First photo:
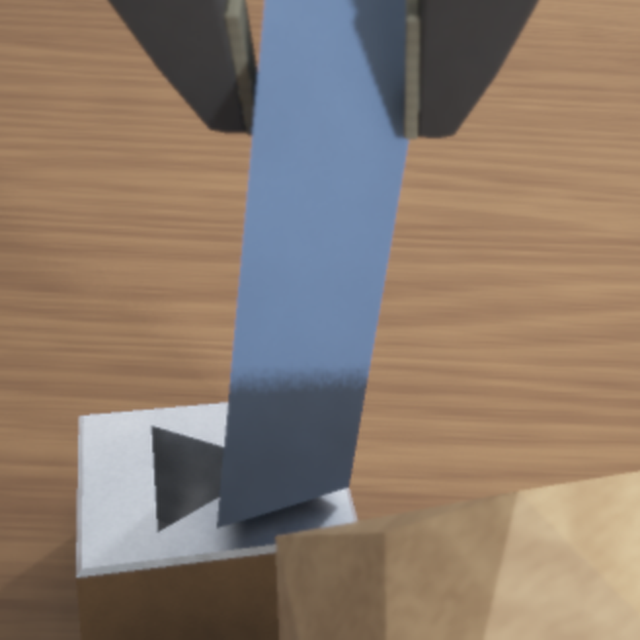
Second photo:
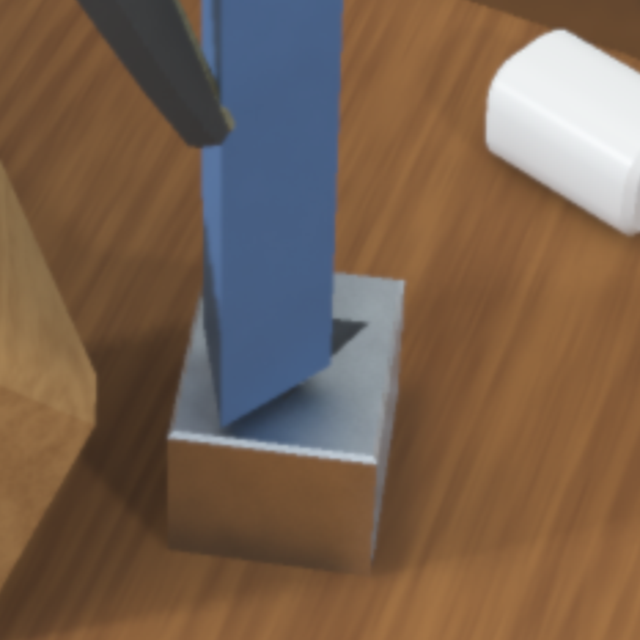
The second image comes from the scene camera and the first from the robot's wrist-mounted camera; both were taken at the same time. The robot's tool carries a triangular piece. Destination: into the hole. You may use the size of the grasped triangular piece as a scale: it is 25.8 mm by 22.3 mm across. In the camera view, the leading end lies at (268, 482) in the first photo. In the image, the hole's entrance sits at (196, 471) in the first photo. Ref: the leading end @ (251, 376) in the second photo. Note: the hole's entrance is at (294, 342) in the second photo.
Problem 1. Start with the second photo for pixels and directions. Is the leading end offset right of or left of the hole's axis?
left

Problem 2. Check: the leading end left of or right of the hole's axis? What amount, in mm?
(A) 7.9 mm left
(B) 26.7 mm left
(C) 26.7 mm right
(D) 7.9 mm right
A

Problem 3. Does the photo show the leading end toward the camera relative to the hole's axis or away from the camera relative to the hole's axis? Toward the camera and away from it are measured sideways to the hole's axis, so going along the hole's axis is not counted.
toward

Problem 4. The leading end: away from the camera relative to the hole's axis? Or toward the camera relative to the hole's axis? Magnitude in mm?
toward, 11.6 mm

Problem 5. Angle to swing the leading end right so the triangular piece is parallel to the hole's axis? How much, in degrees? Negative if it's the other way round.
-1

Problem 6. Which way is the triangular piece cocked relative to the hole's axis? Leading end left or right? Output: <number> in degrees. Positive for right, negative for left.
1

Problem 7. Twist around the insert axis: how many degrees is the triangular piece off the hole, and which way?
14°, clockwise

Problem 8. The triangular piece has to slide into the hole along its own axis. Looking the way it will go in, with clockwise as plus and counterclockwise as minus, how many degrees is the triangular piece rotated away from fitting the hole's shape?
+14°

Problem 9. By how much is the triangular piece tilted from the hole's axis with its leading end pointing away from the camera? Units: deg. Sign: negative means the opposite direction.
3

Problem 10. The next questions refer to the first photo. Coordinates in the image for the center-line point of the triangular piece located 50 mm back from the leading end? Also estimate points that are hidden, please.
(294, 259)

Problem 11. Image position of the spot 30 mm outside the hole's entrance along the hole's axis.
(196, 346)

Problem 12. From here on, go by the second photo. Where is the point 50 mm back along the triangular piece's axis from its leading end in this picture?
(253, 187)

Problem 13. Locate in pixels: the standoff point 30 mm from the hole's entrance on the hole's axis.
(299, 226)

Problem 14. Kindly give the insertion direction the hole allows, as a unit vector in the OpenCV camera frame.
[0.05, 0.77, 0.63]

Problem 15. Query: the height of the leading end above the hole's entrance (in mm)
2.2 mm

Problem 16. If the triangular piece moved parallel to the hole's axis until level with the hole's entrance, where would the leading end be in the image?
(251, 384)

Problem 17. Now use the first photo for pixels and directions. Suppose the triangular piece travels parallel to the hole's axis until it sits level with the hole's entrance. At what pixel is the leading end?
(267, 490)
